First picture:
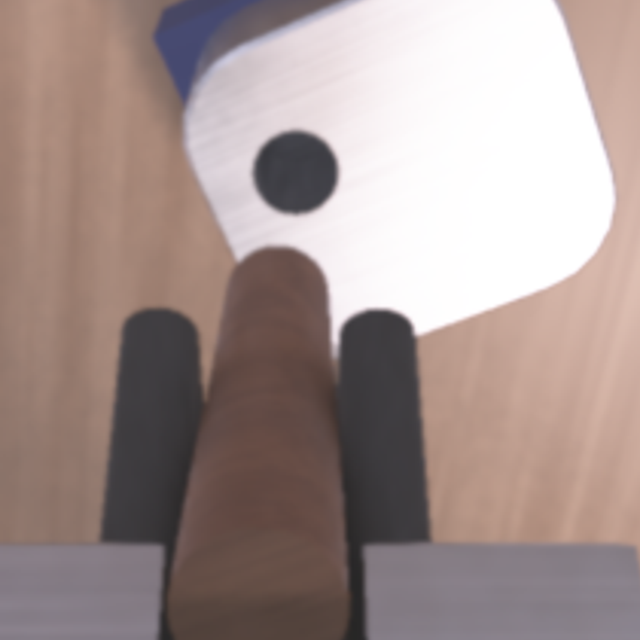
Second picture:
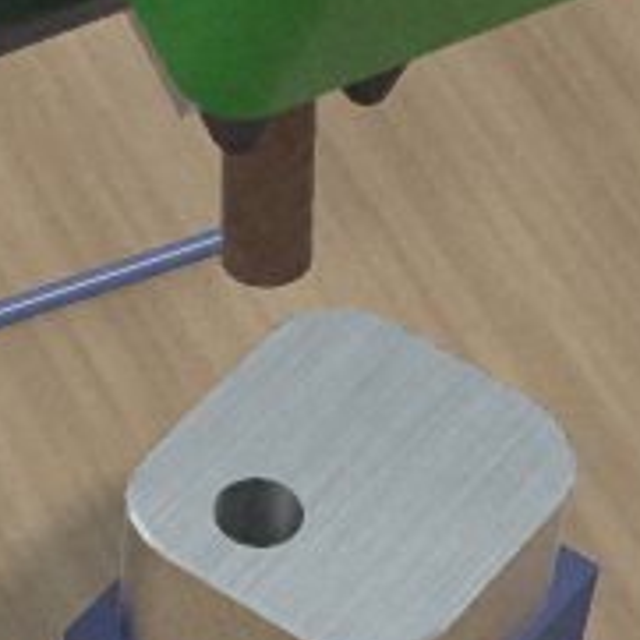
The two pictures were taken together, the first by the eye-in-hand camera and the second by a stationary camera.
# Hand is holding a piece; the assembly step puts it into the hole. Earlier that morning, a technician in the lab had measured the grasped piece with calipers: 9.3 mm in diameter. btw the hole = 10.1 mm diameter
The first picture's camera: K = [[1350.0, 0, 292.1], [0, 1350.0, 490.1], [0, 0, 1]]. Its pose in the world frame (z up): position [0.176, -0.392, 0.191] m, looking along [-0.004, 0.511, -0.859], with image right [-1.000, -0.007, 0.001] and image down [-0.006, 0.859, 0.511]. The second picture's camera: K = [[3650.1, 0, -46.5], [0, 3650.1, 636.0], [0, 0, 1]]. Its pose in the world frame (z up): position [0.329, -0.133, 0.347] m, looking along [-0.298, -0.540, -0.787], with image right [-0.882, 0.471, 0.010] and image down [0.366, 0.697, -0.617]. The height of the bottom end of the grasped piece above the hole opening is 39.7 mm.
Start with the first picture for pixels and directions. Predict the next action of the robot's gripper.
Swing the piece's tail end 6° further from the camera, pivoting on its tip. Shift the piece 2 mm to the right and 1 mm further from the camera. Then guide it straight in.
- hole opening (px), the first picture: (295, 173)
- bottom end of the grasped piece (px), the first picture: (277, 296)
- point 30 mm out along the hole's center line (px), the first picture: (296, 270)
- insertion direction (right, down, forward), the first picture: [0.00, -0.51, 0.86]
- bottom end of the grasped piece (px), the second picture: (266, 257)
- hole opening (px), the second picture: (258, 512)
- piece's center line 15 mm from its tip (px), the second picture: (268, 142)
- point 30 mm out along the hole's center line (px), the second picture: (280, 326)
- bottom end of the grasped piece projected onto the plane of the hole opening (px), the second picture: (238, 509)
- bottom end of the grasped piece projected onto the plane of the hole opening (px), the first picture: (280, 161)
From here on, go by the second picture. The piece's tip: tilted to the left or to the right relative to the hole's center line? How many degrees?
right, 4°
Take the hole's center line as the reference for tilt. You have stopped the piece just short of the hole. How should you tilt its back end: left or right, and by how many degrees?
Right, 4°
